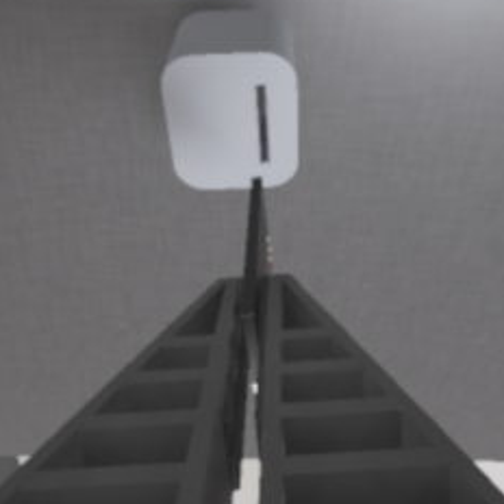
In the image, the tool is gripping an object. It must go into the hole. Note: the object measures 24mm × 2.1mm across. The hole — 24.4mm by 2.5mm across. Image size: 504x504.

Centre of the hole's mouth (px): (262, 126)
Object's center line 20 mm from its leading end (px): (257, 299)
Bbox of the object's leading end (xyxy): [251, 175, 271, 259]
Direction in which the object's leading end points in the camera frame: [0.02, -0.59, 0.80]
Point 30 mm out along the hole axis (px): (262, 195)
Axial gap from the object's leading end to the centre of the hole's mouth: 40 mm
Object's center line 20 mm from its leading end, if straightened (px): (262, 295)
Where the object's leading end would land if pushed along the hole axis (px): (261, 121)

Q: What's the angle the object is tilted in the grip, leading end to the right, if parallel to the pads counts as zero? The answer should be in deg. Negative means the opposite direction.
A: 3

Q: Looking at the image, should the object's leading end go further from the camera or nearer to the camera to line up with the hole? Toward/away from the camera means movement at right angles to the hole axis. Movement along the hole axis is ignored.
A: Further

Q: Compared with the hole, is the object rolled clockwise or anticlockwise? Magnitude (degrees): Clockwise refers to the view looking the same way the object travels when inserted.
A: 2° anticlockwise

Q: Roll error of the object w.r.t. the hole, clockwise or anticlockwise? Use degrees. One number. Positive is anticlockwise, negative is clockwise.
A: 2

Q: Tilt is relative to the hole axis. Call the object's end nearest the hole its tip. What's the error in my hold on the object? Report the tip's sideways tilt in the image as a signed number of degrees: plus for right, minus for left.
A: 2°
